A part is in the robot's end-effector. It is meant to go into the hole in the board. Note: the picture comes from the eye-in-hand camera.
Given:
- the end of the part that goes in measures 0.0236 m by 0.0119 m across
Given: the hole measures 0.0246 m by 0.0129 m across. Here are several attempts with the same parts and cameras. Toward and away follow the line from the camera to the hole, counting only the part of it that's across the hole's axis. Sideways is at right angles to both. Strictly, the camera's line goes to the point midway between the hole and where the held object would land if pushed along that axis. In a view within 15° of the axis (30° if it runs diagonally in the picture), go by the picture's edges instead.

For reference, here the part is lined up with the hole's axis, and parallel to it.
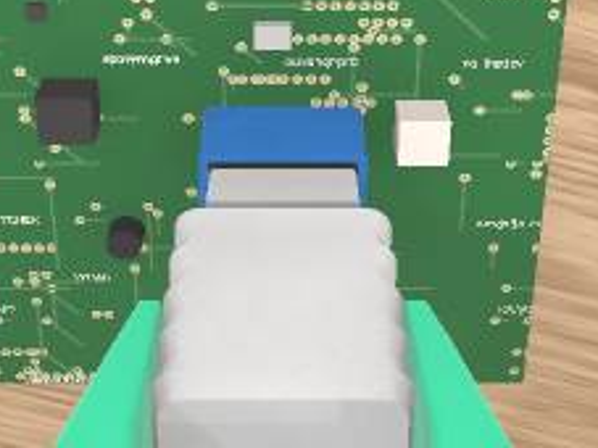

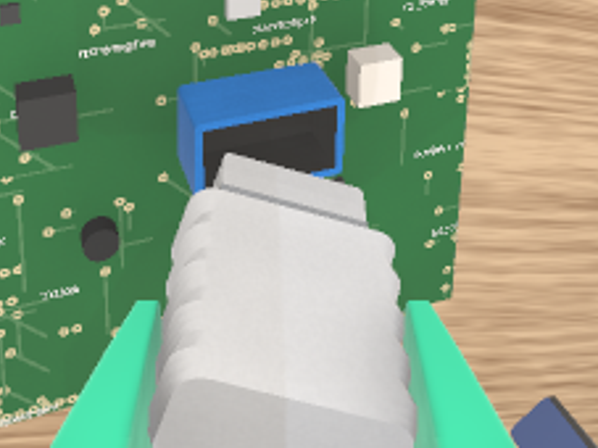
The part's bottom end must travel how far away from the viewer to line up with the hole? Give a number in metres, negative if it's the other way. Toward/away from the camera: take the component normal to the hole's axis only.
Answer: -0.0007
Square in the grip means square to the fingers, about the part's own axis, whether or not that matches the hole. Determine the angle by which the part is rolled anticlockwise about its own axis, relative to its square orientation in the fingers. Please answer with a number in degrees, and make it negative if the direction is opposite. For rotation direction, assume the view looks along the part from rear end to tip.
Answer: -18
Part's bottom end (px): (282, 197)

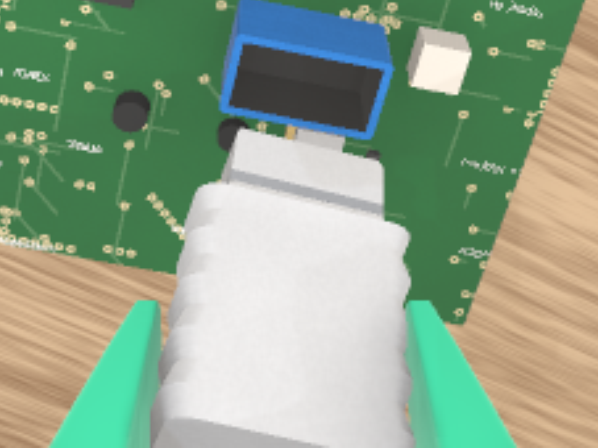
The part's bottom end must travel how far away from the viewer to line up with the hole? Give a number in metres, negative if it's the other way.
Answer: -0.0058
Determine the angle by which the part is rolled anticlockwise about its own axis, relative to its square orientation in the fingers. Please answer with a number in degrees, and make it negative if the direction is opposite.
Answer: -15
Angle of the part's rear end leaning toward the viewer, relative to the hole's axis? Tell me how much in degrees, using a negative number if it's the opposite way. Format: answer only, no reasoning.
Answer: -16
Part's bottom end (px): (301, 164)

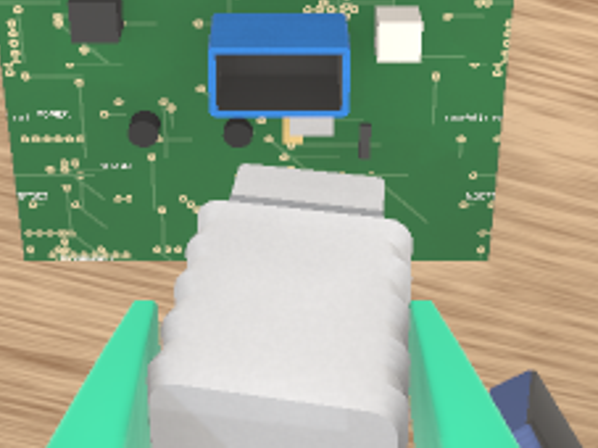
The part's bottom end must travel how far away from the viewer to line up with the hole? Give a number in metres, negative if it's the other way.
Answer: -0.0017
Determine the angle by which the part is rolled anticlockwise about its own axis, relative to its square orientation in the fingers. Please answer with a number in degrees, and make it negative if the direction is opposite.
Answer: 0
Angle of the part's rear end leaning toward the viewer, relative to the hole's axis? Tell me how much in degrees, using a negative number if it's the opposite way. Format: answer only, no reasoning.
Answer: +1
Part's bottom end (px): (311, 198)

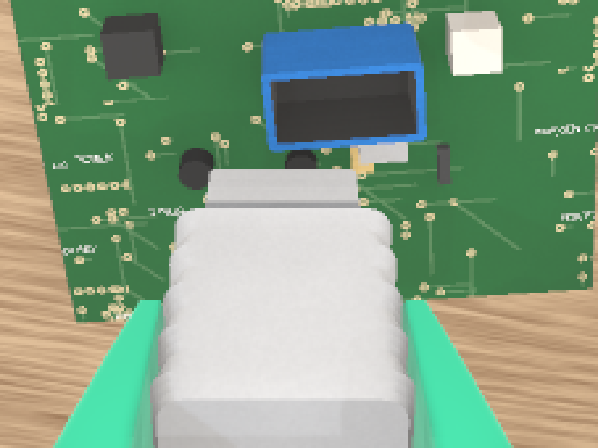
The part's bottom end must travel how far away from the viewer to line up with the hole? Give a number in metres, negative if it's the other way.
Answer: -0.0094
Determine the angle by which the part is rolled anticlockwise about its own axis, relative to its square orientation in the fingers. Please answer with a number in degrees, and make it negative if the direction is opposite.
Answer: 0
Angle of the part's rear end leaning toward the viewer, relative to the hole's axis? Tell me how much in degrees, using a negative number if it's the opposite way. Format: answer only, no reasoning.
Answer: 0
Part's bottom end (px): (282, 197)

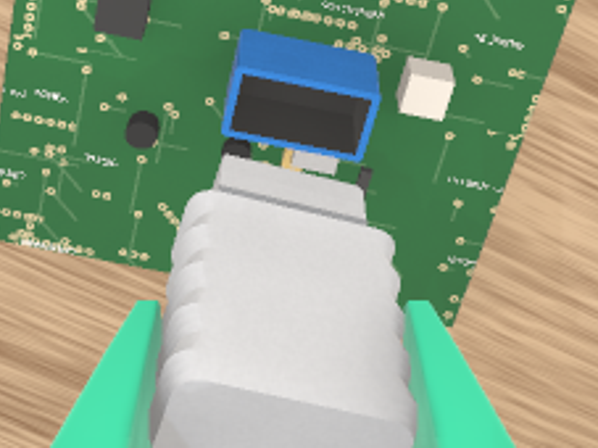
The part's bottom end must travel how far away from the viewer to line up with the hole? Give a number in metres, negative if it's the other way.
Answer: +0.0005
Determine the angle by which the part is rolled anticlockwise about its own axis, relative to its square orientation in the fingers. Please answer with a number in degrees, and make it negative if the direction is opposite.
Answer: -16
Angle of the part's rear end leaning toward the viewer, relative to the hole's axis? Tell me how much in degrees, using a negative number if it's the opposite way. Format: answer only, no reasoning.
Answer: +1
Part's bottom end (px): (282, 197)

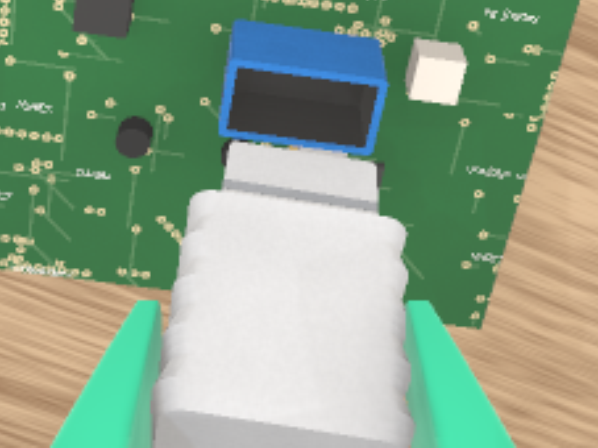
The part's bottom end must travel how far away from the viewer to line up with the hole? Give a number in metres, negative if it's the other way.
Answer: -0.0044
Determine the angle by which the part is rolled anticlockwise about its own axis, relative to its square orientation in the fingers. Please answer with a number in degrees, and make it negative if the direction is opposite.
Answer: -7
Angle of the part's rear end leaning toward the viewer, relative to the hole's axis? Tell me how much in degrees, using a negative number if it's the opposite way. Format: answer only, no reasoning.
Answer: -10
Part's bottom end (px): (298, 175)

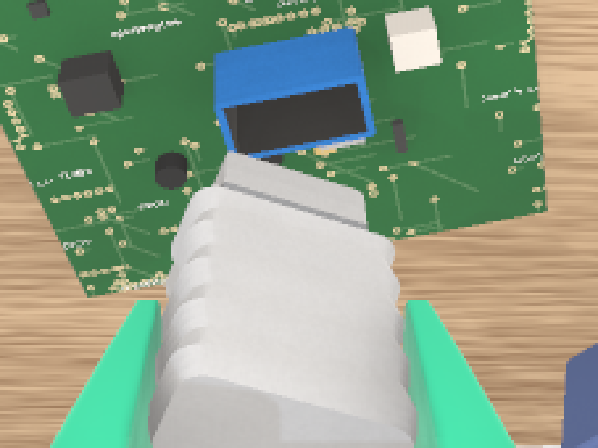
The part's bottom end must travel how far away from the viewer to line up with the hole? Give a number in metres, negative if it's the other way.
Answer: +0.0019
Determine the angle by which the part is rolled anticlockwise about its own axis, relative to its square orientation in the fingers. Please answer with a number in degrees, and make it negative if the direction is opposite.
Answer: -20
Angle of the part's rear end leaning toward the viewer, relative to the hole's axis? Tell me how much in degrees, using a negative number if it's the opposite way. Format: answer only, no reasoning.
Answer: +11
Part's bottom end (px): (282, 197)
